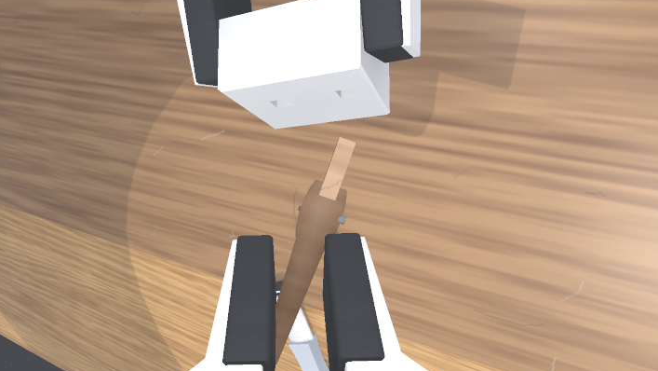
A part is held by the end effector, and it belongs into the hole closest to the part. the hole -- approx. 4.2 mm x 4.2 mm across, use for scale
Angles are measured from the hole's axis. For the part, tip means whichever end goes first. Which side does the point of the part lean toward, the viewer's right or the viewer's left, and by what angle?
The viewer's right, 20°
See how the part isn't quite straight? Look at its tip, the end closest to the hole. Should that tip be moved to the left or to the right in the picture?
Left
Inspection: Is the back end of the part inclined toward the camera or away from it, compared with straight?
The back end is inclined 9° away from the camera.
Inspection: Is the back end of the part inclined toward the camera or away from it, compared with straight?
The back end is inclined 9° away from the camera.
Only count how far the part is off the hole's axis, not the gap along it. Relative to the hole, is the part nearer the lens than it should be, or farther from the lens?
Nearer
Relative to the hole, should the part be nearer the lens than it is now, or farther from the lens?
Farther
